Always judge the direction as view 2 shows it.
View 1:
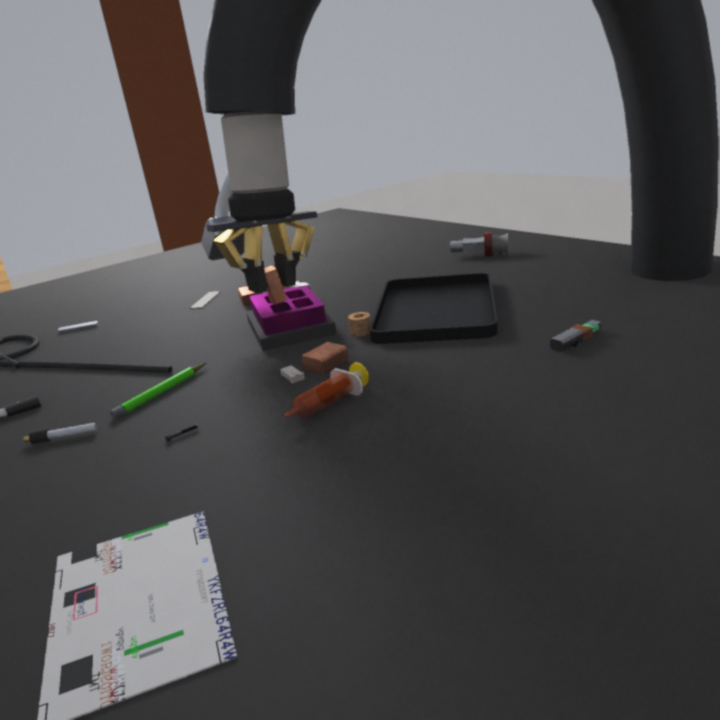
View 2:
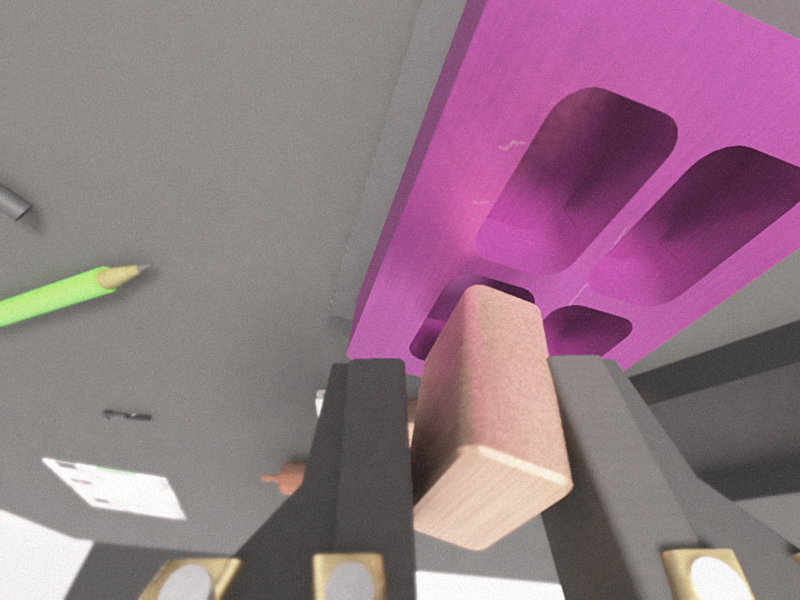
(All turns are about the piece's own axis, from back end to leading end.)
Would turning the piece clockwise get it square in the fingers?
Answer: No
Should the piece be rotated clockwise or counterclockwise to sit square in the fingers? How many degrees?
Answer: Counterclockwise, 18°
